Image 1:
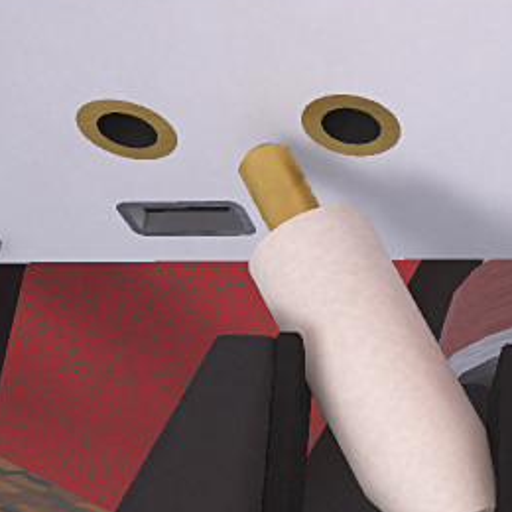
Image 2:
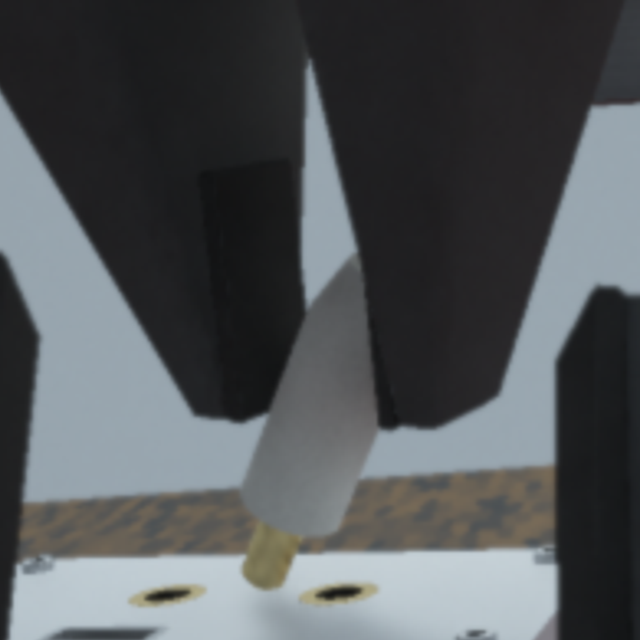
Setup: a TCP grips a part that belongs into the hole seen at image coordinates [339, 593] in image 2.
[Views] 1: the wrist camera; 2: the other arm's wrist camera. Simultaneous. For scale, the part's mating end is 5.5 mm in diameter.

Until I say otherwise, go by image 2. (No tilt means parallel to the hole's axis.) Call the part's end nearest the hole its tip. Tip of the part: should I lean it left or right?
Right.

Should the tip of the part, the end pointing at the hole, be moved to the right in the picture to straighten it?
Yes

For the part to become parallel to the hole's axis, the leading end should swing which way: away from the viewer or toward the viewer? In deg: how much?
Toward, 21°

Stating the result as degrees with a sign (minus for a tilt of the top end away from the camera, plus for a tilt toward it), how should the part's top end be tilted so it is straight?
-21°

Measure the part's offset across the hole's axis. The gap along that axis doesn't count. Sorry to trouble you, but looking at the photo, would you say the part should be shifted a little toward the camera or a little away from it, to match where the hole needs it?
toward
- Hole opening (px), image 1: [351, 126]
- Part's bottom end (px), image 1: [261, 156]
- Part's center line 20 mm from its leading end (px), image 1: [350, 322]
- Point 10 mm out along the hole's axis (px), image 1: [340, 213]
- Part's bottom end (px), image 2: [260, 580]
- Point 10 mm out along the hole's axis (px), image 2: [330, 511]
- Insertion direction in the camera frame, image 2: [0.09, 0.99, 0.13]
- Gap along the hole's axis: 2.2 mm
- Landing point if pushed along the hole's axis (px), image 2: [262, 598]
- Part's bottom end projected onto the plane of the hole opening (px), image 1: [264, 138]

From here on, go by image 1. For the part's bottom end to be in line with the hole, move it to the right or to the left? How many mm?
Right, 8.1 mm

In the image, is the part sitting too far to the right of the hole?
No

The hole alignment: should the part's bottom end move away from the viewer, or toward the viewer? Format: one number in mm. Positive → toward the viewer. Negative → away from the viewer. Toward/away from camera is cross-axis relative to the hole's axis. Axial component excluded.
+4.7

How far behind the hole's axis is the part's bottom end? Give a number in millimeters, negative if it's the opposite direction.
+4.7

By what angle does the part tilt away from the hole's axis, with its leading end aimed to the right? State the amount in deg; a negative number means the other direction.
-31

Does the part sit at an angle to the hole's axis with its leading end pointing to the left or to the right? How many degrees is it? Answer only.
Left, 31°
